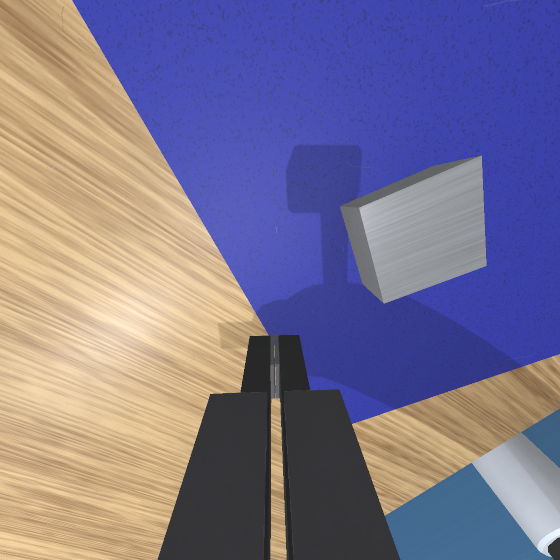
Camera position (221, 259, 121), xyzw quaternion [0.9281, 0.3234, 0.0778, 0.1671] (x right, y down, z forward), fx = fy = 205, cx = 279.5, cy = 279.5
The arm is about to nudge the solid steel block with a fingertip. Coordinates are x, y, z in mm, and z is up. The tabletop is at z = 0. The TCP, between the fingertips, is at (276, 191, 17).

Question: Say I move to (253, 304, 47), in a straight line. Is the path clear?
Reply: Yes

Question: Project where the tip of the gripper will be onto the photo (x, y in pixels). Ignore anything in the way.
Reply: (439, 151)
